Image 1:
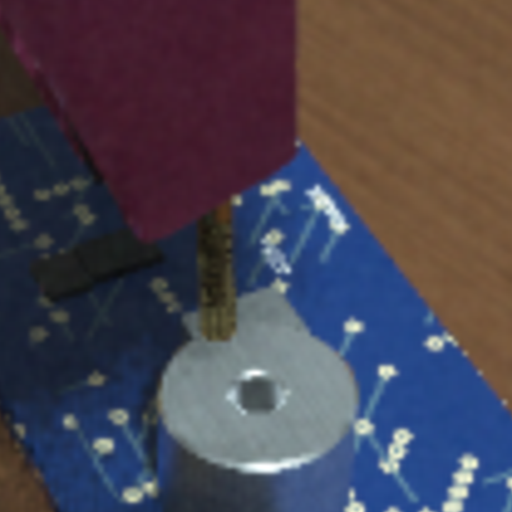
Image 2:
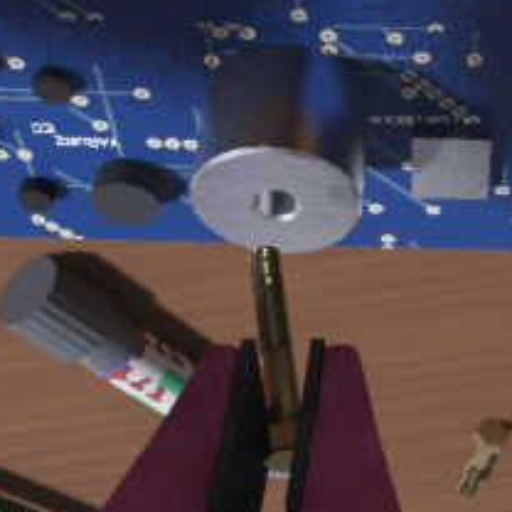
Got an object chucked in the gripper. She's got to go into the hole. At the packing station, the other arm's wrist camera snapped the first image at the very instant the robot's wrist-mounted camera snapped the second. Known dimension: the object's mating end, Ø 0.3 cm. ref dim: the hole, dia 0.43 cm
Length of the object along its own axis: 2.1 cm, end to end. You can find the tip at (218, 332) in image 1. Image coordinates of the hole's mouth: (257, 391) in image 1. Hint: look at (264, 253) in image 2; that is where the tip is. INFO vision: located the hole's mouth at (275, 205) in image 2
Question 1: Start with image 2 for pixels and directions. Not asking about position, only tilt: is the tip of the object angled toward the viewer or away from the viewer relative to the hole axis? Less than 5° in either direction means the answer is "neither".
neither

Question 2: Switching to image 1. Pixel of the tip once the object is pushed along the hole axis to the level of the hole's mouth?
(217, 403)

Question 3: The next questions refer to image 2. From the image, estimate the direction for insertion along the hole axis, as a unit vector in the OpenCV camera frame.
[0.00, -0.80, 0.60]

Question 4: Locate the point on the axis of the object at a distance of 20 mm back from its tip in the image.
(289, 450)

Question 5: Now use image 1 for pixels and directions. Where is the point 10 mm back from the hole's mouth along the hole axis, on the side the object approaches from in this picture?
(260, 307)

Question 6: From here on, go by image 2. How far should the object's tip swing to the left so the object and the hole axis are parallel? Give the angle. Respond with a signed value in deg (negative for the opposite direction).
-12.0

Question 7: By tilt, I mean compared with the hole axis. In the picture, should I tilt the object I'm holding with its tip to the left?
No

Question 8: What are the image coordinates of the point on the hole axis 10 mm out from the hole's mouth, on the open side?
(265, 288)

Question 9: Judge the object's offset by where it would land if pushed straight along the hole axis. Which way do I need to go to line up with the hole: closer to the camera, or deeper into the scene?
Deeper into the scene.

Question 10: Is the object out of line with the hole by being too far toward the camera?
Yes

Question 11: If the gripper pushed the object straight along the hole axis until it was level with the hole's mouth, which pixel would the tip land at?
(273, 182)

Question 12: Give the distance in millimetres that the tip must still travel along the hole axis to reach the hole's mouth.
8.5 mm

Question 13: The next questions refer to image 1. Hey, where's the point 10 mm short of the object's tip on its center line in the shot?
(215, 224)
